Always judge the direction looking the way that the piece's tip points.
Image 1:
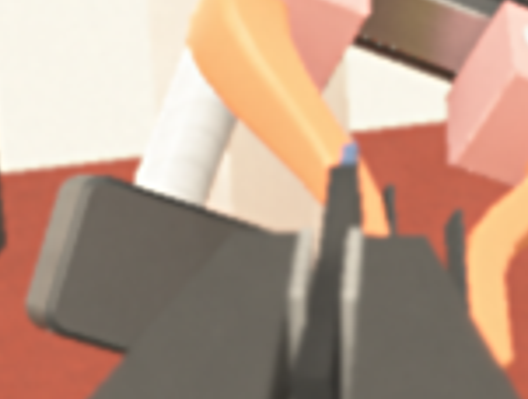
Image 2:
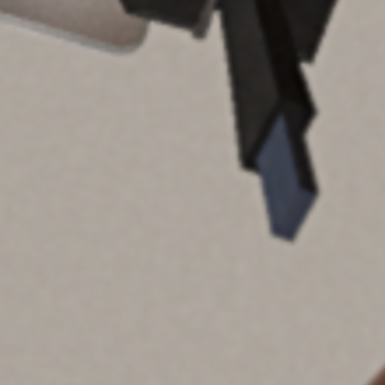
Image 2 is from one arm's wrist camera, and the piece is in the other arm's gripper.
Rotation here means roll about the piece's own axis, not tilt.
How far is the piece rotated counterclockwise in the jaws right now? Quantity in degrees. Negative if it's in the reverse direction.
+6.3
